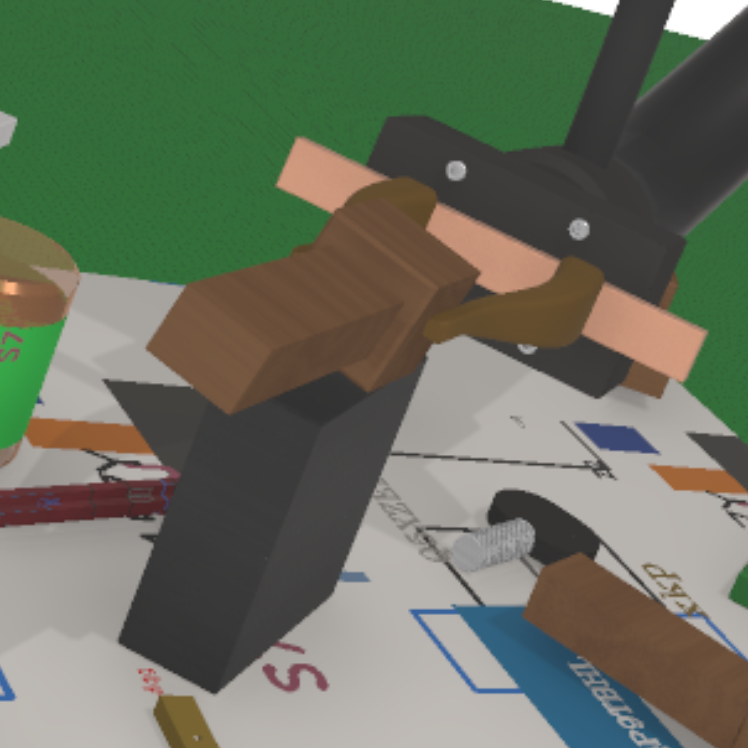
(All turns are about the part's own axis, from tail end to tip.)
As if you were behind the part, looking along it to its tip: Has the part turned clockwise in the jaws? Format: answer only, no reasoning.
No
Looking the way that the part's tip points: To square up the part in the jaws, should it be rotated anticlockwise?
No
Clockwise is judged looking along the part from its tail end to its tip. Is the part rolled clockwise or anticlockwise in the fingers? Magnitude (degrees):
11 degrees anticlockwise
